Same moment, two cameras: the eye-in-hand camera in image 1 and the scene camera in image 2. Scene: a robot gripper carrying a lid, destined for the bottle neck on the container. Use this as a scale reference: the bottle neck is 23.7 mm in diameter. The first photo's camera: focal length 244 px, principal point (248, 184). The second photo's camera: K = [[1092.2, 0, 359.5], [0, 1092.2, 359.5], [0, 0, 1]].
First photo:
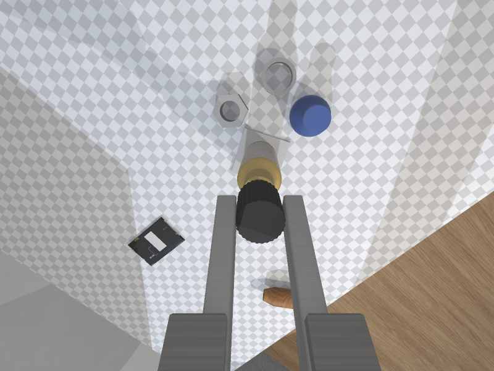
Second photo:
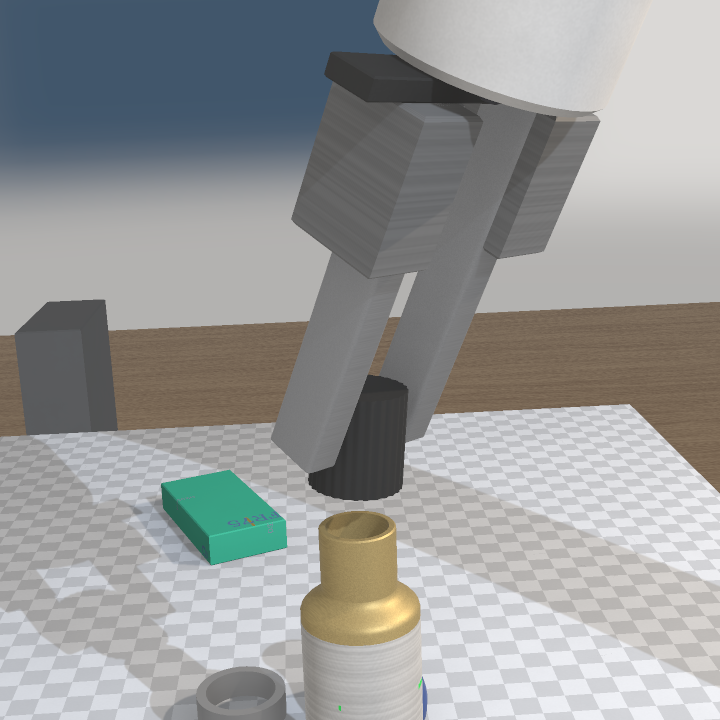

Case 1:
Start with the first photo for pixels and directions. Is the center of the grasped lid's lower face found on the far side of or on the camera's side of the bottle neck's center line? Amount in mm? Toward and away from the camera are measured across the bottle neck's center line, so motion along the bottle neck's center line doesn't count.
0.0 mm
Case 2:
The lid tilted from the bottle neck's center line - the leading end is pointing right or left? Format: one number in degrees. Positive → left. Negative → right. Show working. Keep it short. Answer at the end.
Leading end at (258, 199)
20 mm back along its center line: (259, 214)
If it were straight, that would be at (258, 212)
The difference has a component of 1.9 px right
At about 1.67 px/mm, that's 1.9 / 1.67 = 1.1 mm
Its rear end leans asin(1.1 / 20) = 3° that way, so its leading end points left
Answer: 3
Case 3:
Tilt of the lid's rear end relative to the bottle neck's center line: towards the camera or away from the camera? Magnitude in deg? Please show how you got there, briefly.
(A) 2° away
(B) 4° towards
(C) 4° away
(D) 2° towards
If it were straight, the lid would be seen about 23° from end-on
It's seen about 27° from end-on
Its rear end leans 27 - 23 = 4° away from the camera, so its leading end points towards the camera
Answer: C
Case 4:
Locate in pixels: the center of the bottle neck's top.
(258, 191)
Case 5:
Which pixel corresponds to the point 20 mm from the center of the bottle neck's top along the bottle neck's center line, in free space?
(258, 202)
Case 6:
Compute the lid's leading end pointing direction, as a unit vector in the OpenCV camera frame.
[0.00, -0.39, 0.92]
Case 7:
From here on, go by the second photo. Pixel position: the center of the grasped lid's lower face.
(355, 482)
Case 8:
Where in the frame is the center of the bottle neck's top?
(357, 525)
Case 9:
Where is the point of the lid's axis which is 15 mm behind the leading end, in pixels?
(357, 435)
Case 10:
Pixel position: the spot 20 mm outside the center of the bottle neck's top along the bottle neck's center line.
(354, 463)
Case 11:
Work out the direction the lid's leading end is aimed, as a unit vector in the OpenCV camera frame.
[-0.05, 0.96, 0.26]
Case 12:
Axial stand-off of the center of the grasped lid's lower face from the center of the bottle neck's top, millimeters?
13.9 mm
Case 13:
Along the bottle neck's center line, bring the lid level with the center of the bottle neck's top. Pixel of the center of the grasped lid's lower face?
(357, 525)
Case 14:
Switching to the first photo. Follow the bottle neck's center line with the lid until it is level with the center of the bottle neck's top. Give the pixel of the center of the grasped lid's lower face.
(258, 191)
